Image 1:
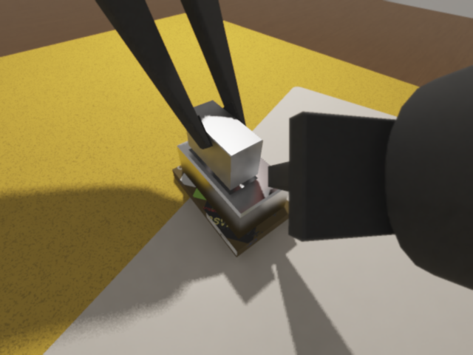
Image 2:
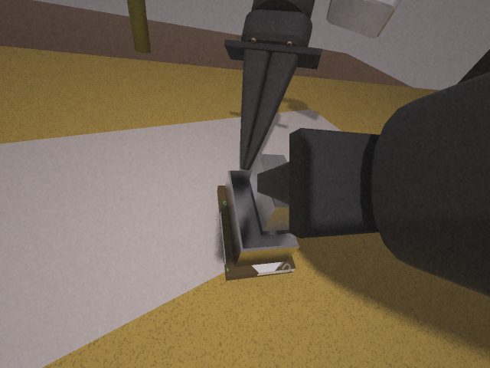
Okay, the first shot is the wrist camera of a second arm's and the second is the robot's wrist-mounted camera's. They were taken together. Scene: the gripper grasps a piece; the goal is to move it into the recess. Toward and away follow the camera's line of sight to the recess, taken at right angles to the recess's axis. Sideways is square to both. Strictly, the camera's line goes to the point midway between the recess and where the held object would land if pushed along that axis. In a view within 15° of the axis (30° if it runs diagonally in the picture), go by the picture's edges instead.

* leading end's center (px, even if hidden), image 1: [221, 159]
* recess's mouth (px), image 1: [221, 163]
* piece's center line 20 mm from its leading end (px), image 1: [221, 140]
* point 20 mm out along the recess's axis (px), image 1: [221, 144]
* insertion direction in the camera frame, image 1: [-0.03, 0.65, 0.76]
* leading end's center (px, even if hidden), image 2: [268, 202]
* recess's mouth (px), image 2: [267, 205]
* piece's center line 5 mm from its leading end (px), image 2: [270, 199]
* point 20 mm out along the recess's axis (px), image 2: [273, 192]
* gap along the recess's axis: 4.3 mm
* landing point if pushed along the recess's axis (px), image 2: [267, 205]
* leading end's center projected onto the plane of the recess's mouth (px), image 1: [221, 163]
